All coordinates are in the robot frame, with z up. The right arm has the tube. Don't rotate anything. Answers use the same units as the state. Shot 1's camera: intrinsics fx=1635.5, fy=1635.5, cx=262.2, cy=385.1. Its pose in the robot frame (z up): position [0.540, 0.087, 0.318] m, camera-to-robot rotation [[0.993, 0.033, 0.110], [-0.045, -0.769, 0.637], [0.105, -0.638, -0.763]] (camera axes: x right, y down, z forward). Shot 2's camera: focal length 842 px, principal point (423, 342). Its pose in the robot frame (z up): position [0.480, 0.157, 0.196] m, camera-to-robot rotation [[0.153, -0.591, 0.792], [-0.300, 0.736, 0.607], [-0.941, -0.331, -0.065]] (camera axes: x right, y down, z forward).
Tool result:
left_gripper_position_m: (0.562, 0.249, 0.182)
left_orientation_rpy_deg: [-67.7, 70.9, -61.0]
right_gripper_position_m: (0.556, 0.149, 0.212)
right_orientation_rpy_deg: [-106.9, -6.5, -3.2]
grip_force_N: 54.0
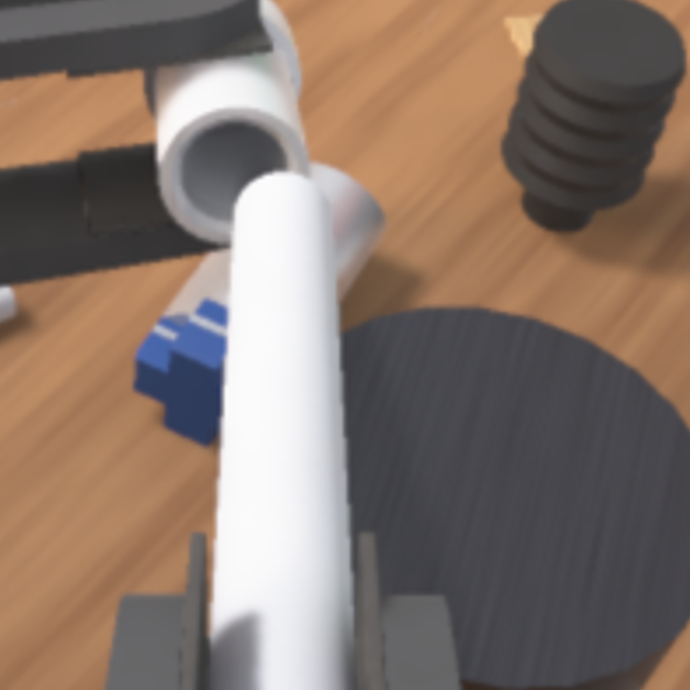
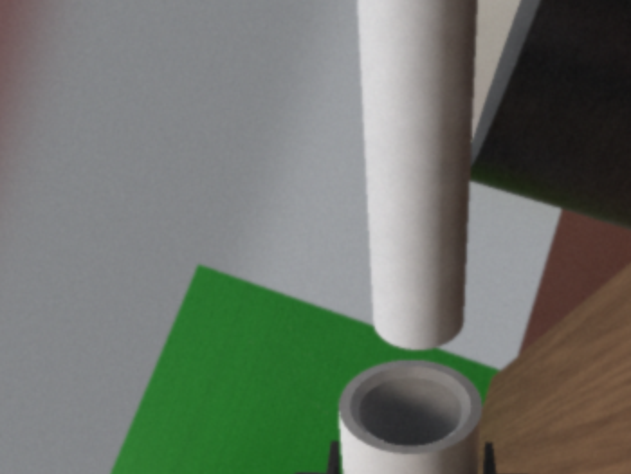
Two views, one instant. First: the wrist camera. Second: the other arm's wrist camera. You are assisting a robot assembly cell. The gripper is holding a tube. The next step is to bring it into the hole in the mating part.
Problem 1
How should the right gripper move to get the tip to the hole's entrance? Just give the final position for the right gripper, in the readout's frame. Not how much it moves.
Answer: (0.551, 0.158, 0.209)
